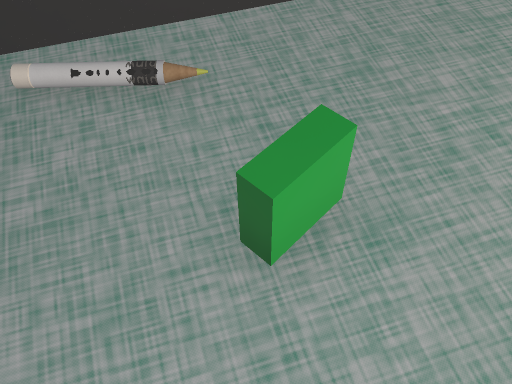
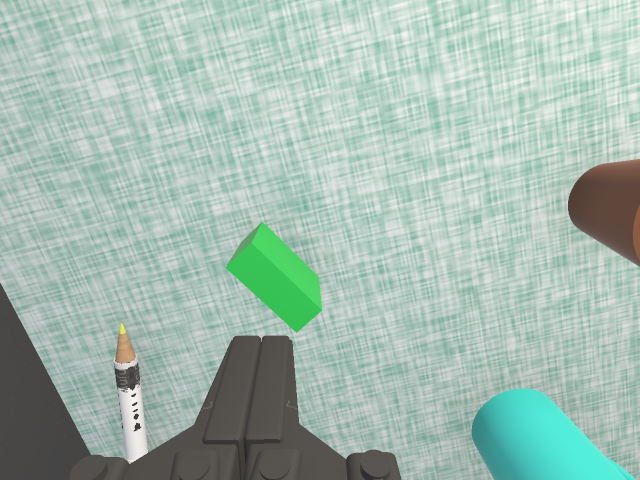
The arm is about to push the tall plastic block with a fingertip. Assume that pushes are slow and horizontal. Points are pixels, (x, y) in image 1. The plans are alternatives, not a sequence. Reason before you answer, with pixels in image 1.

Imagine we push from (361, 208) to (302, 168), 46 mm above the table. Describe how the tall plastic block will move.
Center of mass: (295, 186)
The push is 46 mm up, and the edge of the base is 12 mm past the center of mass.
Tipping takes table friction over about 0.3, and most tables have more.
Answer: It starts to tip over.

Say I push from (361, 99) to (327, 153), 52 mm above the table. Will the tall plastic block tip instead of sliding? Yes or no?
Center of mass: (295, 186)
The push is 52 mm up, and the edge of the base is 31 mm past the center of mass.
Tipping takes table friction over about 0.6, and most tables have less.
Answer: No
